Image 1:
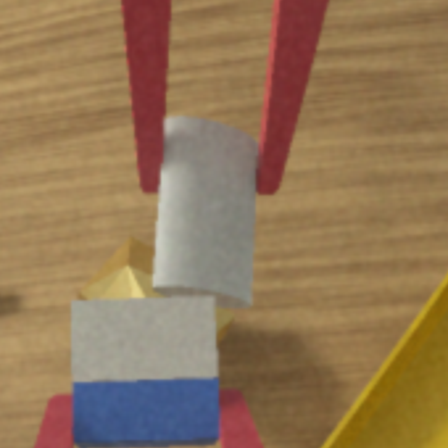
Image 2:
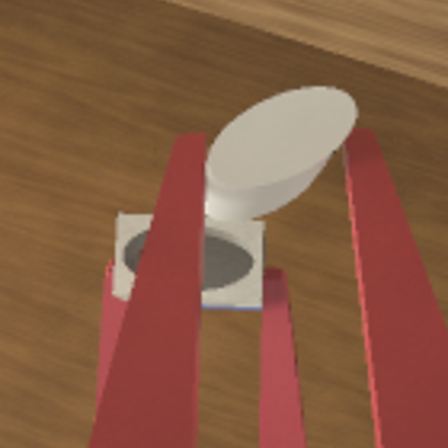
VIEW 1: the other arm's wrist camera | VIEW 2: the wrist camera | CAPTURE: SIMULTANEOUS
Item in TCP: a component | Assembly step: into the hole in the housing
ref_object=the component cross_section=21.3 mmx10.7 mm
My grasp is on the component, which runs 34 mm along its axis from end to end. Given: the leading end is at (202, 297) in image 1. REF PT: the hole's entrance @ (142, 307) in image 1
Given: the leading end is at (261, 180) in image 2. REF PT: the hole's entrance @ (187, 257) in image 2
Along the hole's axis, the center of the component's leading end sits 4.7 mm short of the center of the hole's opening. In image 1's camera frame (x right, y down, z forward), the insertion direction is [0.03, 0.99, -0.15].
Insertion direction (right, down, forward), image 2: [-0.03, 0.22, 0.97]
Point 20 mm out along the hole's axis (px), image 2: (176, 242)

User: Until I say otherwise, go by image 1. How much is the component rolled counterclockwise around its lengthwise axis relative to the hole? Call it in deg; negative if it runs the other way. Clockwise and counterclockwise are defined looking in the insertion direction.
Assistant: 29.9

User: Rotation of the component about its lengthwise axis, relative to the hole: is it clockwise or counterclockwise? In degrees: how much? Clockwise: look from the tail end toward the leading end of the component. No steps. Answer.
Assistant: Counterclockwise, 29.9 degrees
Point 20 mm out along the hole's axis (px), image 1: (139, 200)
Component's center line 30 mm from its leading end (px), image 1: (211, 152)

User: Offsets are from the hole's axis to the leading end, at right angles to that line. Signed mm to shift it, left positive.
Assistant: 11 mm

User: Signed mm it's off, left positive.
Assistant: -11 mm

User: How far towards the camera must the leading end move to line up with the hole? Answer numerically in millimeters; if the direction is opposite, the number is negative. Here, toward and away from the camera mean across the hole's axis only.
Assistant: 13

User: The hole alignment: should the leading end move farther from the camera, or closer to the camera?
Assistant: Closer
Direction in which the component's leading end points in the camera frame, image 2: [-0.14, 0.21, 0.97]

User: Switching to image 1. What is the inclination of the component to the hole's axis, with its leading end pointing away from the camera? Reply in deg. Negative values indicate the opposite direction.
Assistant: 0.0
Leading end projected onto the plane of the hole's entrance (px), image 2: (261, 185)

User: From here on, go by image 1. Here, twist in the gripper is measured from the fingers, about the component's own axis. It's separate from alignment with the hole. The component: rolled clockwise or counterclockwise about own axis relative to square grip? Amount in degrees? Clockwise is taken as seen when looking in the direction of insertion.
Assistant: Counterclockwise, 25.2 degrees

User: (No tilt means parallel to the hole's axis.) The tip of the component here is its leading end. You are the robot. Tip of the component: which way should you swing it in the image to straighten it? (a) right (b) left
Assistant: a
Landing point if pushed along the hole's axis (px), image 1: (203, 321)

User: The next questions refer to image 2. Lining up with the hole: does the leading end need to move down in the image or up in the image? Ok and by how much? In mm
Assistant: Down, 12 mm

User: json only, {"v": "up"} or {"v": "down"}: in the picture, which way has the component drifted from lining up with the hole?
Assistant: {"v": "up"}
